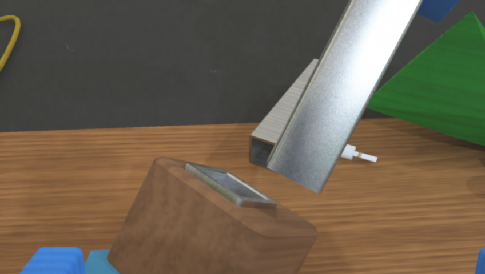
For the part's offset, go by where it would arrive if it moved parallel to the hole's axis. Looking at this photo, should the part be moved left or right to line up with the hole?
It should be moved left.

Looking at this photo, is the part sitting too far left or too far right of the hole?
It's sitting too far right.

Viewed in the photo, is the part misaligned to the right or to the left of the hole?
Right
